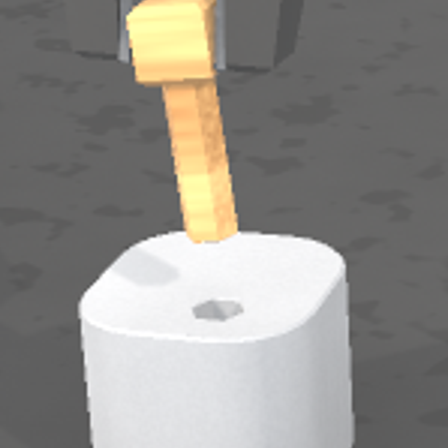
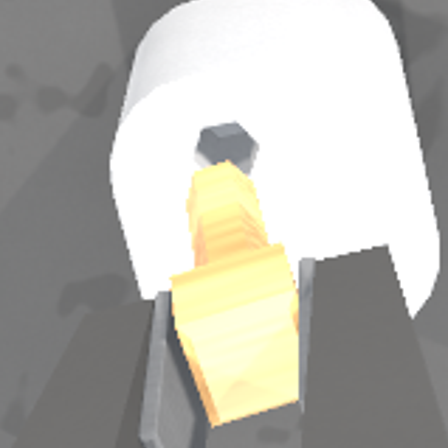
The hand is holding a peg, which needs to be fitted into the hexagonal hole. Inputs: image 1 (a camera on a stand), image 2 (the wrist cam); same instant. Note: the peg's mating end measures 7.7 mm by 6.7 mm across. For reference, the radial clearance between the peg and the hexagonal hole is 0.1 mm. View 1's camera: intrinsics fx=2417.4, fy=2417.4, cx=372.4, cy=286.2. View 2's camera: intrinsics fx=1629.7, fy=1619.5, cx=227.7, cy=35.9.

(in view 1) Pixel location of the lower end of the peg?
(212, 235)

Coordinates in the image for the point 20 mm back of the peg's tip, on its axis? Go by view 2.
(237, 283)

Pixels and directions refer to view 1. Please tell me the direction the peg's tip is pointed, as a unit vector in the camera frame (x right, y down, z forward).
[0.13, 0.93, 0.33]

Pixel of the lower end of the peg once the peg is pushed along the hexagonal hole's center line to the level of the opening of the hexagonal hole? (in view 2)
(222, 148)

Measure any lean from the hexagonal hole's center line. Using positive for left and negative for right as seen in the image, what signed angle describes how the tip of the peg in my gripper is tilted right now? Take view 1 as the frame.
-5°

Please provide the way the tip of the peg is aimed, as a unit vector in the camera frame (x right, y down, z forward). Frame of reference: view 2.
[-0.09, -0.35, 0.93]

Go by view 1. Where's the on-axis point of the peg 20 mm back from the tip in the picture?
(191, 100)

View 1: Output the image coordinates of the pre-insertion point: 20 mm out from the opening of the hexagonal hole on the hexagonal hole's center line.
(208, 180)

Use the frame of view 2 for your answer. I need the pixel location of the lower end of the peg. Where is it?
(219, 191)

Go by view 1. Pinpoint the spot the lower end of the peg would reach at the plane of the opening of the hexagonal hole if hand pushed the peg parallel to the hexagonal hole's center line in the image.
(217, 310)

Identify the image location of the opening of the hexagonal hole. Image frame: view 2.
(226, 153)

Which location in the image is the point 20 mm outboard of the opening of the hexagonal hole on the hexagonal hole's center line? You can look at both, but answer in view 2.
(220, 229)

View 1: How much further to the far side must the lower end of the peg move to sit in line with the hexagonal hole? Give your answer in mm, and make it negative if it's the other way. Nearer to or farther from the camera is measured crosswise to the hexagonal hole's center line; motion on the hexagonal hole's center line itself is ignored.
0.6

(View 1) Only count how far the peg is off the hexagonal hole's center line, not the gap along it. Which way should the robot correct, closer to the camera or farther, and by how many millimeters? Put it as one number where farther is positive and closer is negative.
+0.6 mm

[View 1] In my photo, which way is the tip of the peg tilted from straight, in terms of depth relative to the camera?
Toward the camera

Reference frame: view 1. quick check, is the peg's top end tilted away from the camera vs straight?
yes

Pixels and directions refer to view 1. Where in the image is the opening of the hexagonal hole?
(217, 309)
